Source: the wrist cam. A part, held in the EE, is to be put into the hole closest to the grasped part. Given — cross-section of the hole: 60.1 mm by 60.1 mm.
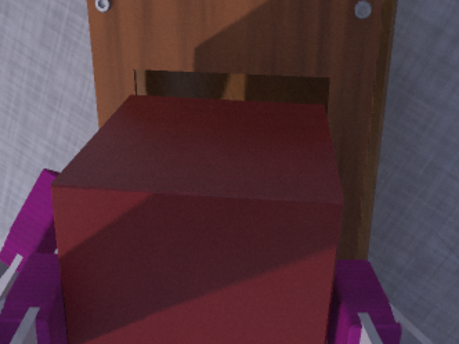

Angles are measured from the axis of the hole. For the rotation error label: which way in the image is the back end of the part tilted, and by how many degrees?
Right, 8.3°
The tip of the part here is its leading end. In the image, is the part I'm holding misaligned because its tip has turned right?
No
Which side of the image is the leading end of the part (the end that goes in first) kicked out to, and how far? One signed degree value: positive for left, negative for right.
8.3°
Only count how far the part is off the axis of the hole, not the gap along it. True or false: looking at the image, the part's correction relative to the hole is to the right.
False
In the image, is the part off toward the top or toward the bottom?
Bottom
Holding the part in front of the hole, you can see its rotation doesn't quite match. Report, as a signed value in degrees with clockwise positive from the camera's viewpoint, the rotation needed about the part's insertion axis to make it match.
-1.9 degrees
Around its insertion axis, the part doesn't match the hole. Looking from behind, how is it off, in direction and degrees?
Clockwise by 1.9°
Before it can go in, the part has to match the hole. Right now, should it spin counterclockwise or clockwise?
counterclockwise
